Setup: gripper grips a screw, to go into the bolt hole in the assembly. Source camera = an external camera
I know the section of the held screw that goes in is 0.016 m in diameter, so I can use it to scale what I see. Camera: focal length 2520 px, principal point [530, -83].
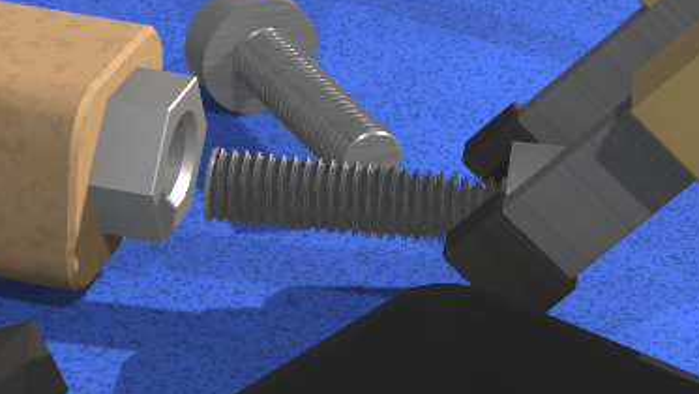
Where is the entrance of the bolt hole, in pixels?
[180, 159]
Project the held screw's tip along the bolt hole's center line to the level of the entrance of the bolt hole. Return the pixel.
[172, 177]
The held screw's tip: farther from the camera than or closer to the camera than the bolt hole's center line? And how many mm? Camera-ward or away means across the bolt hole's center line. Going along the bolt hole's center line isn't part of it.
3 mm closer
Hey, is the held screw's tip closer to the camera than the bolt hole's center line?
yes
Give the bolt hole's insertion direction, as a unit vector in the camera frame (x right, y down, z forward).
[-0.98, -0.15, 0.16]
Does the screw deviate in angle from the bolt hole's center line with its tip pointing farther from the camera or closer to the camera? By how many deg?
6.6° closer
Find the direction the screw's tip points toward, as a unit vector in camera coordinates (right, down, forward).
[-0.99, -0.10, 0.04]
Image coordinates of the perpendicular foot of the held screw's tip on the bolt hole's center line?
[217, 166]
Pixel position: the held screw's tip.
[209, 183]
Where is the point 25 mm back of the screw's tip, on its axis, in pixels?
[329, 196]
